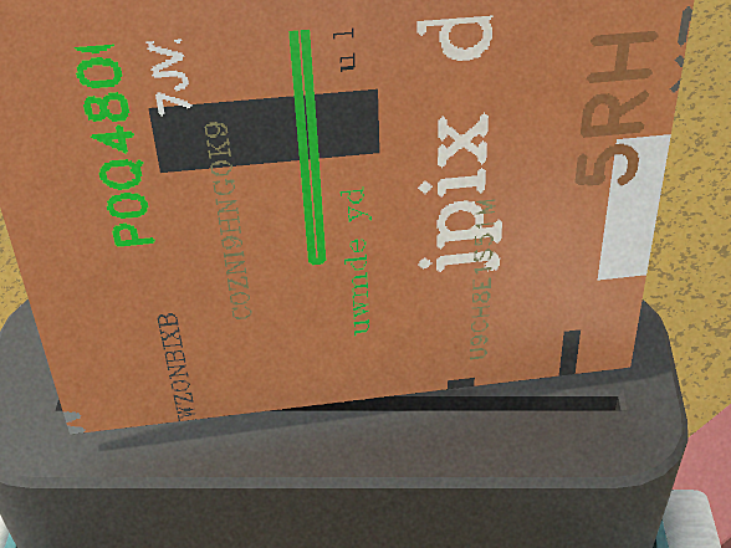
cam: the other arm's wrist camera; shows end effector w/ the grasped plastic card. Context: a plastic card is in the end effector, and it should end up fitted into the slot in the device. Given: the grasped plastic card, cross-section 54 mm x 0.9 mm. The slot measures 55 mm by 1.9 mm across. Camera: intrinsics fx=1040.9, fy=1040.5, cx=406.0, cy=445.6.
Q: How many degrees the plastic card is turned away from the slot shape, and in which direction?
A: 10° counterclockwise
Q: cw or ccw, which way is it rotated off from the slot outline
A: ccw
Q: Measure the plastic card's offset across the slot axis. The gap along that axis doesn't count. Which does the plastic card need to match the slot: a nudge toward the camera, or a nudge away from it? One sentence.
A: It needs a nudge away from the camera.
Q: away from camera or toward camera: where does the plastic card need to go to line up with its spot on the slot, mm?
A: away from camera, 2 mm
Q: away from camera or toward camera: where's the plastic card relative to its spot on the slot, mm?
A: toward camera, 2 mm
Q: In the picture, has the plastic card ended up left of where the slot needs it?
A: No
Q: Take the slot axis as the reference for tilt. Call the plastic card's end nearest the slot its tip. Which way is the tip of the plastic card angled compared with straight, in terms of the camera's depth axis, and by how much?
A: Toward the camera, 8°
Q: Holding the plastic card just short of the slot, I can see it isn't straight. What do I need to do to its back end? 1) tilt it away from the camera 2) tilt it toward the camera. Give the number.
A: 2
